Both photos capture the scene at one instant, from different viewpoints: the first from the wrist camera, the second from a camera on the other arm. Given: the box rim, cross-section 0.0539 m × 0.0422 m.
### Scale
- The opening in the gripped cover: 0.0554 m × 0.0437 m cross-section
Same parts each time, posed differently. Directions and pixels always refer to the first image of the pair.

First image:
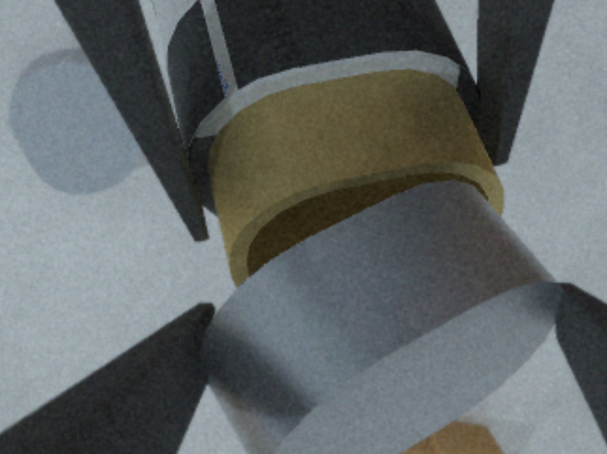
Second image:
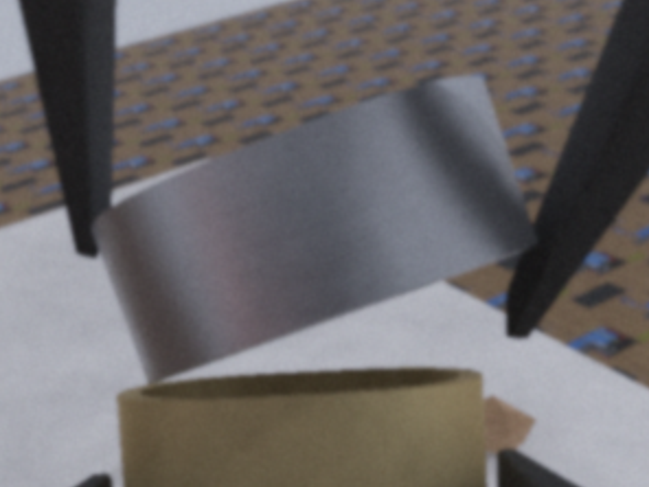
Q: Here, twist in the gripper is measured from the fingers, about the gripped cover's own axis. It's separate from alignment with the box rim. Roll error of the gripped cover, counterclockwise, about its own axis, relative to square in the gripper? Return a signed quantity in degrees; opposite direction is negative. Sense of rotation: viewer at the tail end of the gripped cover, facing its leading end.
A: -6
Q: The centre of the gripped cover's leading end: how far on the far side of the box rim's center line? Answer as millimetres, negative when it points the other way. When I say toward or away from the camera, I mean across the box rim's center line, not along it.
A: -1.3
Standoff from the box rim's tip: 9.5 mm

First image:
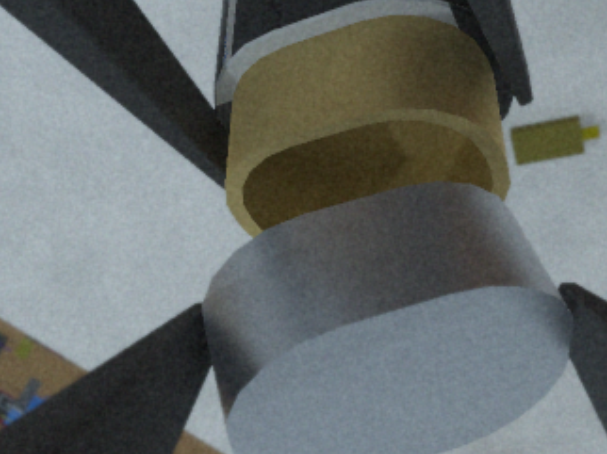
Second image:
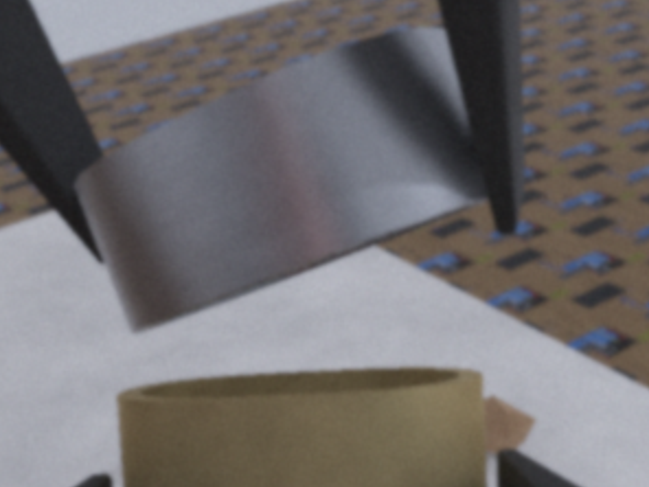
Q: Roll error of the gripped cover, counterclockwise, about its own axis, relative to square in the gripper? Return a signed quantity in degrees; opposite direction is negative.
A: 1
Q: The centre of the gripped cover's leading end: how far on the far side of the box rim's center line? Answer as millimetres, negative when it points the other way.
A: 6.0
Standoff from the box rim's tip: 17.2 mm

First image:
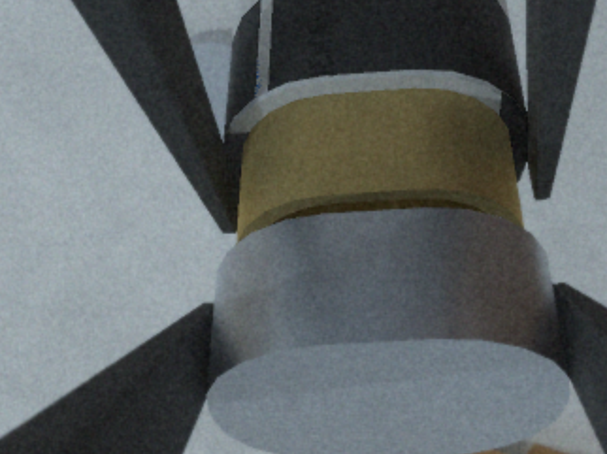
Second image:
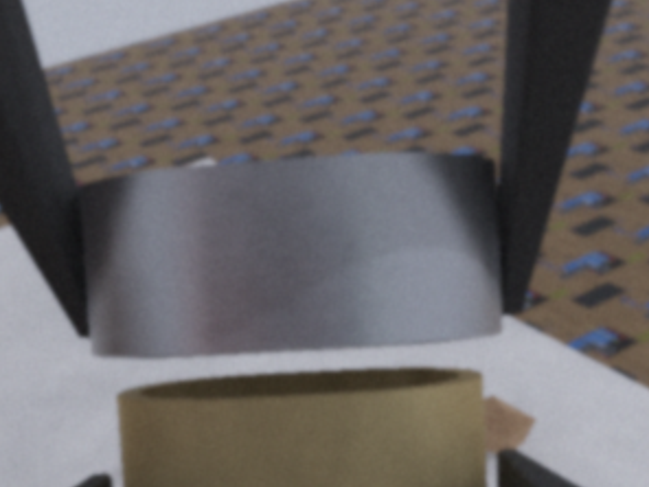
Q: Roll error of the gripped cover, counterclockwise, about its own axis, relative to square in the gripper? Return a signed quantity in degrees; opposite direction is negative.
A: 0
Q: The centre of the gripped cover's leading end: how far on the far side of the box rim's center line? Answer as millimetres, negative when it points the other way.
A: 0.0
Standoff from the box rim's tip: 5.9 mm

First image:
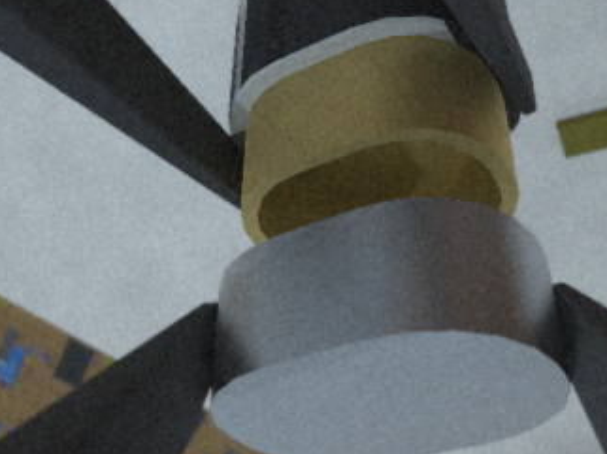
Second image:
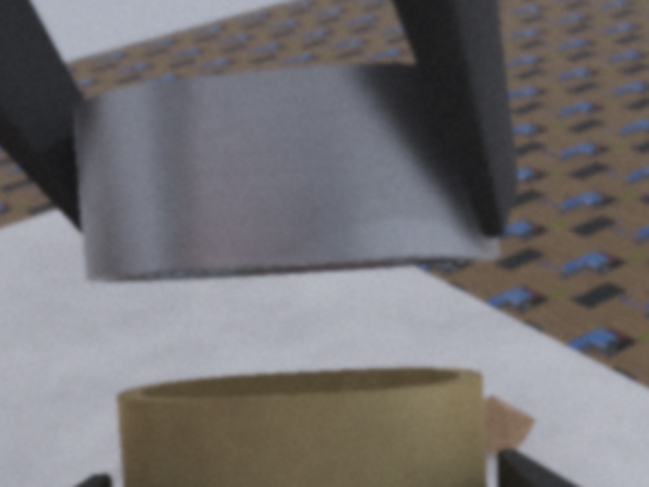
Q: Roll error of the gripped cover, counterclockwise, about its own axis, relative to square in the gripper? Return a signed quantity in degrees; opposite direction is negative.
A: 24
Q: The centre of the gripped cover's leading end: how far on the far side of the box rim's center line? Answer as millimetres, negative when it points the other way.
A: 0.0
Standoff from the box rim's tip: 16.6 mm

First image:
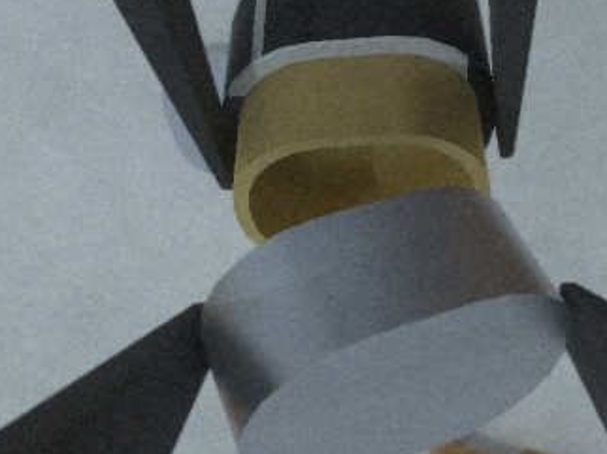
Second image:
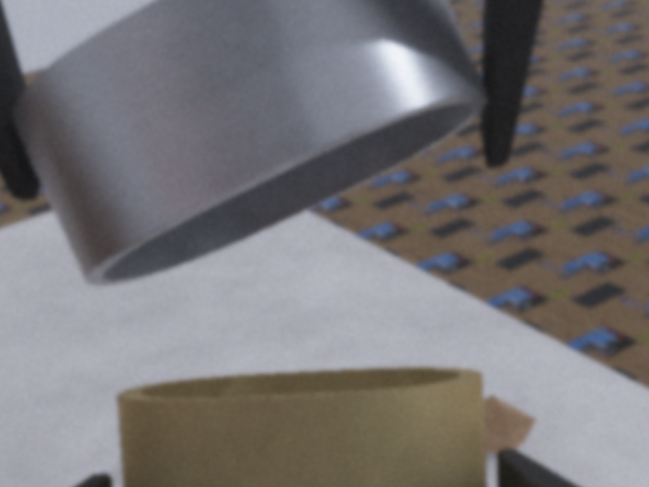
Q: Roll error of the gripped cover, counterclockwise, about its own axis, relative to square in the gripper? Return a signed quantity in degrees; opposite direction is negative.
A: -7
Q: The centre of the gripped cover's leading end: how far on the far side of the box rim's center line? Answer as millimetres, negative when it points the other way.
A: -8.2
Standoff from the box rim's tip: 26.4 mm
